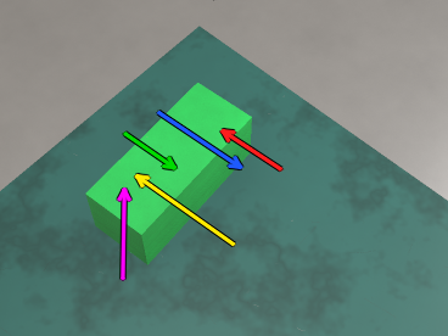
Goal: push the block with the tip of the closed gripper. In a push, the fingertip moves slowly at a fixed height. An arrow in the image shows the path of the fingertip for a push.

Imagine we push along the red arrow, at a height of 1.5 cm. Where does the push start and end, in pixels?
From [280, 168] to [223, 131]

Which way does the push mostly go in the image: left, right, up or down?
left

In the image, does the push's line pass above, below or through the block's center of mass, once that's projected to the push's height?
Above it

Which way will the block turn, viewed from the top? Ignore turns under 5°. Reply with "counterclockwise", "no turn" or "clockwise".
counterclockwise
